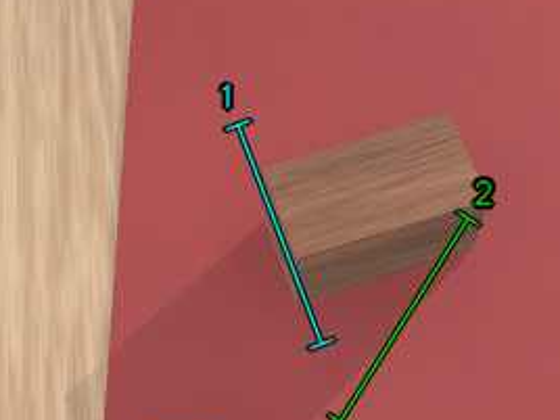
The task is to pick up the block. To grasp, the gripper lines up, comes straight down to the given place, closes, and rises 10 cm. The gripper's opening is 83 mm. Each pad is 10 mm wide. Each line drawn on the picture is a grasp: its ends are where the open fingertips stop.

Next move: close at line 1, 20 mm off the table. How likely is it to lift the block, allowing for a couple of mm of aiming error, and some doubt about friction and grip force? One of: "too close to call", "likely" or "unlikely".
likely
